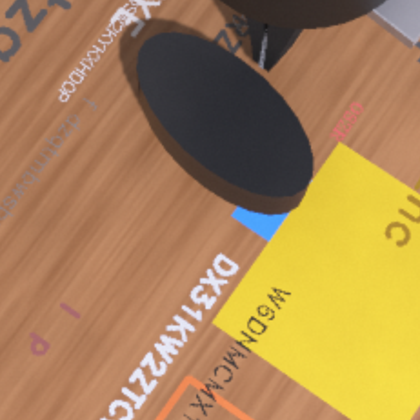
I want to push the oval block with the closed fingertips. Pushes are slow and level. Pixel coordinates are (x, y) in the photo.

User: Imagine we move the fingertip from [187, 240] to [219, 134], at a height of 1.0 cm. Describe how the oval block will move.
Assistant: It slides along with almost no turn.
